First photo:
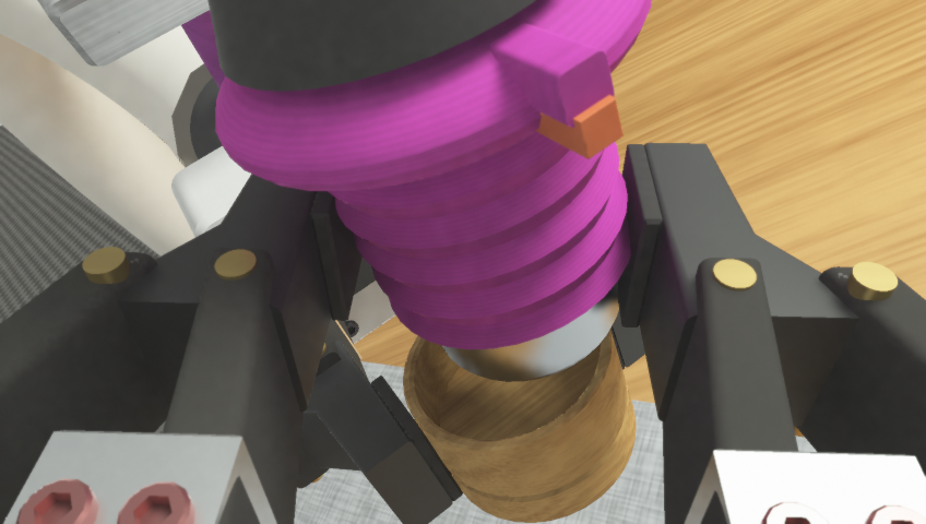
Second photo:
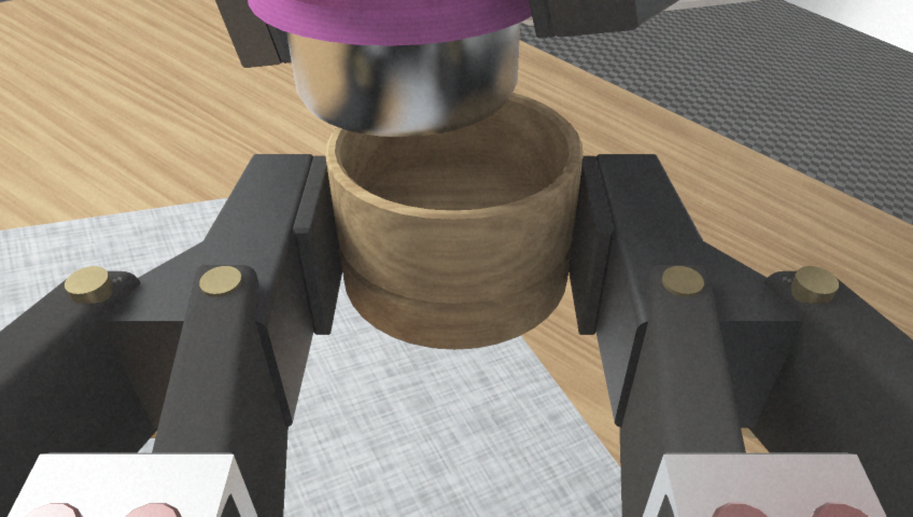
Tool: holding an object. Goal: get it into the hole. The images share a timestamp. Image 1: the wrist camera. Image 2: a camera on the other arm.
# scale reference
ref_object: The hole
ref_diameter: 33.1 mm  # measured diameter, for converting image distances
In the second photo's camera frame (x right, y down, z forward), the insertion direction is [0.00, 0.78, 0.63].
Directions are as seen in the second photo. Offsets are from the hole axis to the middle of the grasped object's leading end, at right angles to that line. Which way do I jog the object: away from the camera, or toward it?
toward
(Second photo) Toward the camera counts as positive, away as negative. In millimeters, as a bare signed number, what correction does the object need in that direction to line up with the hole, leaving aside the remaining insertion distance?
2.7
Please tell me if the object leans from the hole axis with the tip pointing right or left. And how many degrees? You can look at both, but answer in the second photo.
0°
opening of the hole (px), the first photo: x=502, y=352
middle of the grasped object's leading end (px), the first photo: x=528, y=308
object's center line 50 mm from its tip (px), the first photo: x=421, y=30
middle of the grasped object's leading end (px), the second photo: x=408, y=84
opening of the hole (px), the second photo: x=454, y=141
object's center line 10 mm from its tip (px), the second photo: x=403, y=14
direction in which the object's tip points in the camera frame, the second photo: [0.01, 0.78, 0.63]
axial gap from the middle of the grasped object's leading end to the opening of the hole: 7.7 mm
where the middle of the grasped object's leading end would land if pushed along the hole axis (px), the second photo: x=410, y=133
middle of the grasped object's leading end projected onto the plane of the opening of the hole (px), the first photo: x=540, y=338
